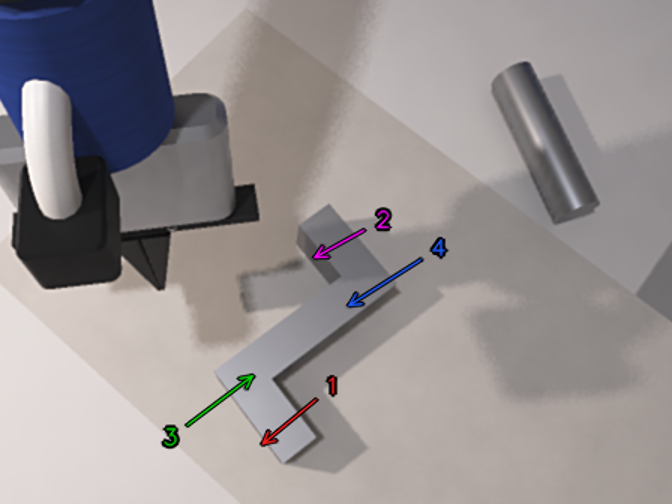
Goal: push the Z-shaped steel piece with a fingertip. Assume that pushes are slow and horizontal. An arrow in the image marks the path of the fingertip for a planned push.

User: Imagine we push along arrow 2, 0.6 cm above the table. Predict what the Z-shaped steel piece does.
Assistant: It slides, and turns counterclockwise by about 10° (seen from above).
